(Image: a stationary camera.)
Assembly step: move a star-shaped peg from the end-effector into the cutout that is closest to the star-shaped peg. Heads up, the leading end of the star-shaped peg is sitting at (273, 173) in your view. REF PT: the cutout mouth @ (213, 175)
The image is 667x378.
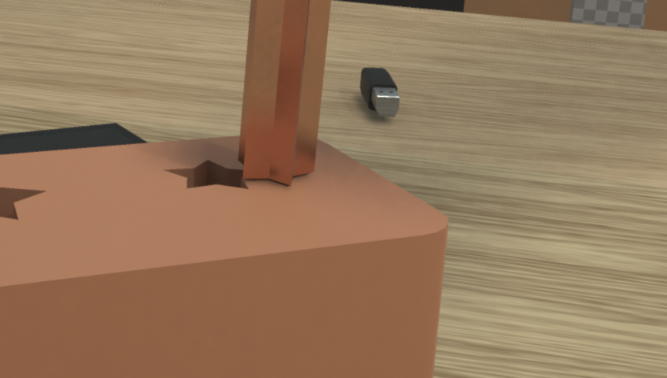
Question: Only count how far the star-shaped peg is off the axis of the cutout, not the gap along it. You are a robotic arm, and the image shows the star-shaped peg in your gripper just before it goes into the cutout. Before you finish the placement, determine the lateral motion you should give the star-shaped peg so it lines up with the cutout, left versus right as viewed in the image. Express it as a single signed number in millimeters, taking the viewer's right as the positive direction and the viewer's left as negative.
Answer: -12.2 mm
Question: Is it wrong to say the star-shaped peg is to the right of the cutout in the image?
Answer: No
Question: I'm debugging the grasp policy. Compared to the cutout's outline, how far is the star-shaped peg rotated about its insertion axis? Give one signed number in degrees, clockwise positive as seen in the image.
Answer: 19°
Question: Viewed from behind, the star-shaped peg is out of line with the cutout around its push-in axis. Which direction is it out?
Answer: Clockwise
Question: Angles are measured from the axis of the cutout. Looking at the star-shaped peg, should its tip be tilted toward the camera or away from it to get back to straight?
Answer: toward
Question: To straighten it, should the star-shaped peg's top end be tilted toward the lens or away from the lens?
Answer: Away from the lens, 4 degrees.
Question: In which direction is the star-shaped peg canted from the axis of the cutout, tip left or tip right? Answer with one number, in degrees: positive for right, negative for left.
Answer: -1
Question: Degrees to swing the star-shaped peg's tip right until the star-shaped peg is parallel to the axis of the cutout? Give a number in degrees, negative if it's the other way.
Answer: 1
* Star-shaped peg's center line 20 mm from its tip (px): (281, 81)
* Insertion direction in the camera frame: [-0.07, 0.95, 0.31]
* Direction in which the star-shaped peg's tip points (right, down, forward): [-0.10, 0.92, 0.37]
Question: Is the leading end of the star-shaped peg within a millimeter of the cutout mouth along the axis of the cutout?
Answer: Yes
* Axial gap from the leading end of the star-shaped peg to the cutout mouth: 0.6 mm
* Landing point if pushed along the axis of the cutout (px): (272, 176)
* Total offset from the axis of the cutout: 12.2 mm
